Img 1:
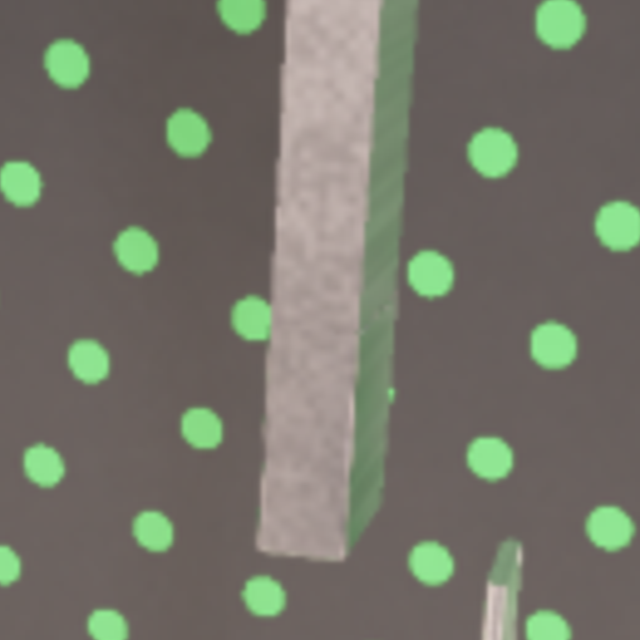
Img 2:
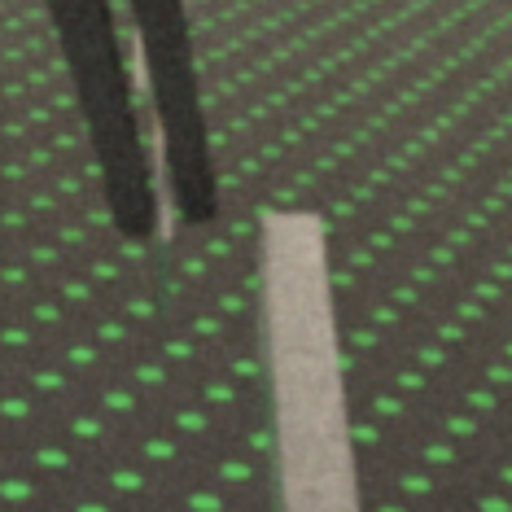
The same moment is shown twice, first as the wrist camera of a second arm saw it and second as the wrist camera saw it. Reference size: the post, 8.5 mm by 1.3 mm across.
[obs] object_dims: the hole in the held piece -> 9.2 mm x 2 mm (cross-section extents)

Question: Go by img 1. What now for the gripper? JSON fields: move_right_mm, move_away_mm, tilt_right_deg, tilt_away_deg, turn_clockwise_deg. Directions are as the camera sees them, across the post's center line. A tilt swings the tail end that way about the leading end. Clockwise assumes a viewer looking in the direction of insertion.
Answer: {"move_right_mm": 11.8, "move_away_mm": -0.6, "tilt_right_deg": 0, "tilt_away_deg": -2, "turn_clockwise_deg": -1}
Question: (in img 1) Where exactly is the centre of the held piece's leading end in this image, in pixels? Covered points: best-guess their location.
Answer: (321, 528)
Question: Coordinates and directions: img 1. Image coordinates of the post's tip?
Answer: (505, 562)
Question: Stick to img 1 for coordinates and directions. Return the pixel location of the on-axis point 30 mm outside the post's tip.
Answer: (547, 82)
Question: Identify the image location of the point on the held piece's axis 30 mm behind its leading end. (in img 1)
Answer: (352, 44)
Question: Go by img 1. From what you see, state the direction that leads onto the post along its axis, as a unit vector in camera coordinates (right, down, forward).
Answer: [-0.05, 0.91, 0.40]
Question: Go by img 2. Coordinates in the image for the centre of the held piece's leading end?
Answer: (287, 272)
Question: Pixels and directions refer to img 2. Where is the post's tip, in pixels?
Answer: (163, 278)
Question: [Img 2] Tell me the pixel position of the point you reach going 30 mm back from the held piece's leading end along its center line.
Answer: (305, 445)
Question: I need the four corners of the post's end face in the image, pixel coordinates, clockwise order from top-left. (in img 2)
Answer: (155, 239), (169, 238), (171, 316), (157, 316)
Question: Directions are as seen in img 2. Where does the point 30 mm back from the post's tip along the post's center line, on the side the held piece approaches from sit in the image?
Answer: (164, 439)
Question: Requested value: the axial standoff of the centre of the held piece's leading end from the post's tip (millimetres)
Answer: 1.3 mm
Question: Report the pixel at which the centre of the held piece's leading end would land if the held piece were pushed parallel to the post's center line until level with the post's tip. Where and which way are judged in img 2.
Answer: (286, 266)
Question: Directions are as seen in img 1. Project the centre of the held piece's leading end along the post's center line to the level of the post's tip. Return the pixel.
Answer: (320, 546)
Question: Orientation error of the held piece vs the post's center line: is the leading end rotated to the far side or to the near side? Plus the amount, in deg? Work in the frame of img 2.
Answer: near side, 2°
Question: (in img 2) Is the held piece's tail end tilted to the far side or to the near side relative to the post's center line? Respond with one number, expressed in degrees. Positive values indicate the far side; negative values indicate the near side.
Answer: 2
